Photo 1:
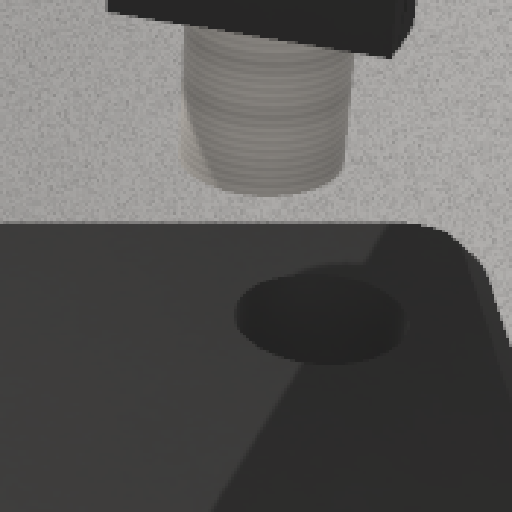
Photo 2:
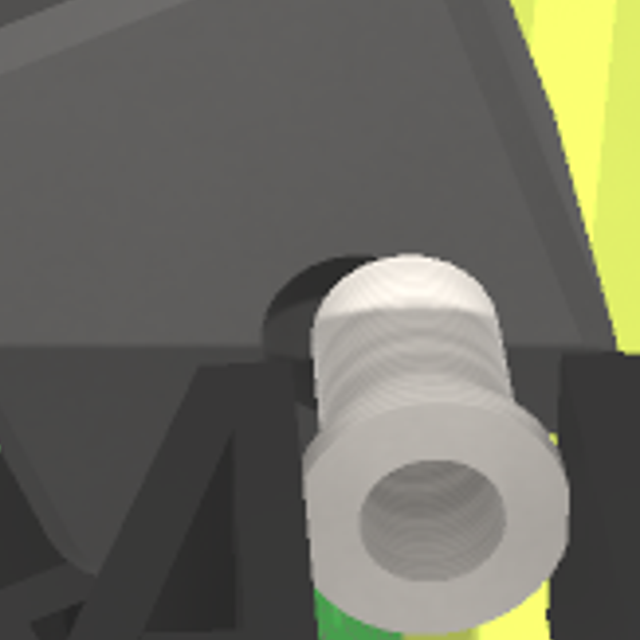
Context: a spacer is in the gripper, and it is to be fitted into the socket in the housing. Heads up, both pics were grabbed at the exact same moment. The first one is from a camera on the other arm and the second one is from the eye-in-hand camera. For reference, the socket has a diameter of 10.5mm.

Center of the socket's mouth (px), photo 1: [320, 317]
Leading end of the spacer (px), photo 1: [261, 156]
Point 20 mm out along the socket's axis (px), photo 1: [350, 6]
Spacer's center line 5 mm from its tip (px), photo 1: [266, 79]
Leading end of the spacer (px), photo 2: [405, 338]
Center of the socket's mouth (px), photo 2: [354, 337]
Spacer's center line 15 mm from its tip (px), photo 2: [427, 490]
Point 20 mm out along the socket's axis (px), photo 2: [379, 533]
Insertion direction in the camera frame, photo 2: [-0.02, -0.56, 0.83]
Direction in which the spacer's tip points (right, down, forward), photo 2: [-0.02, -0.55, 0.83]
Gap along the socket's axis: 8.9 mm
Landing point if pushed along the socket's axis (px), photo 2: [392, 258]
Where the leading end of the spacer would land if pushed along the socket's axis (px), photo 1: [252, 285]
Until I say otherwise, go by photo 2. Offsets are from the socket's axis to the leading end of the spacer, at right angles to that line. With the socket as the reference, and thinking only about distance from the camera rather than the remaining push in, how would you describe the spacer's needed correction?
Further from the camera
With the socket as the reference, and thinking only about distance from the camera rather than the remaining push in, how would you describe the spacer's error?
Closer to the camera than the target
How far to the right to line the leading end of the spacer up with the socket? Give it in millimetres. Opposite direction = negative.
-2.7
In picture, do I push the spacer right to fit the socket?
No
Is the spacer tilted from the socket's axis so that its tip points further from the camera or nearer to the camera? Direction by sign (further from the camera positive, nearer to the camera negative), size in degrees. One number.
0
